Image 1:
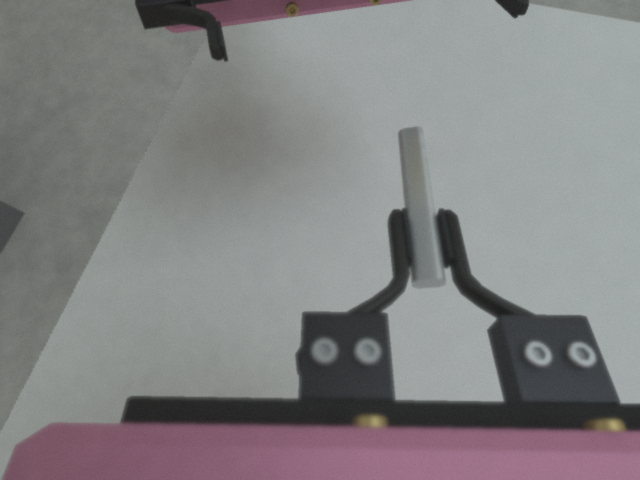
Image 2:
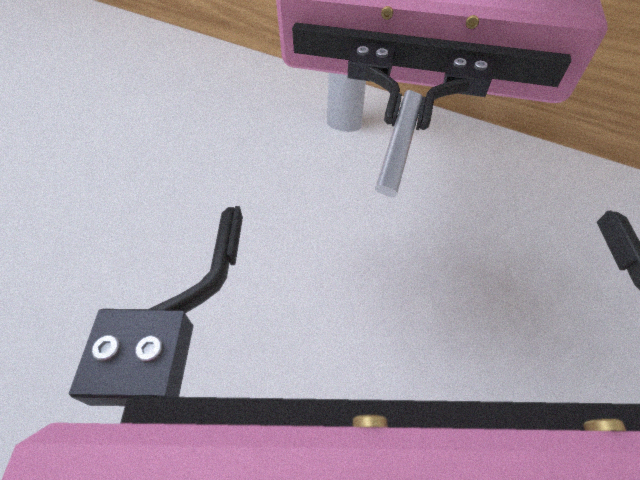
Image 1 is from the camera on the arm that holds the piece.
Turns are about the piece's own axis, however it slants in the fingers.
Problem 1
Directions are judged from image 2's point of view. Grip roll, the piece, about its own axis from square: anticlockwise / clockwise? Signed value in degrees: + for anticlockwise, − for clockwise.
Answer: -14
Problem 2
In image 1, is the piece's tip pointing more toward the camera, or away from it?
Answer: away
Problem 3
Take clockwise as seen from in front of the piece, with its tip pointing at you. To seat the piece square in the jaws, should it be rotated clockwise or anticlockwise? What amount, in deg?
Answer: 14° anticlockwise
